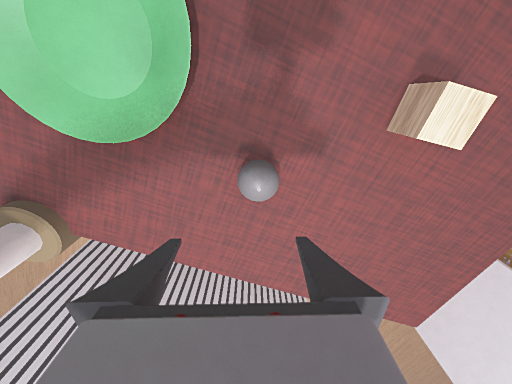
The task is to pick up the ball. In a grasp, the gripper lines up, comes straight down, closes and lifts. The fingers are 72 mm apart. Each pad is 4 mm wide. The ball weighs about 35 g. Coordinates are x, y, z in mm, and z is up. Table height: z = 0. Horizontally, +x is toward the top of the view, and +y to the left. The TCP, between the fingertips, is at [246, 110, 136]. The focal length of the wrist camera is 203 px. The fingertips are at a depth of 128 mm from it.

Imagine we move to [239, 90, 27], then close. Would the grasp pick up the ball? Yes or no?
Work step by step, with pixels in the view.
Open fingertips: [230, 183] and [293, 182]
Their height above the table: 27 mm
Way in: clear.
The fingers overlap it by 21 mm from their tips.
Width at the pads: 47 mm
Once gripped, the pads press on it about 10° from head-on.
Weight: about 35 g
Center of mass: [258, 180], 2 mm horizontally from the middle of where it's gripped
The pads can hold that.
Answer: Yes
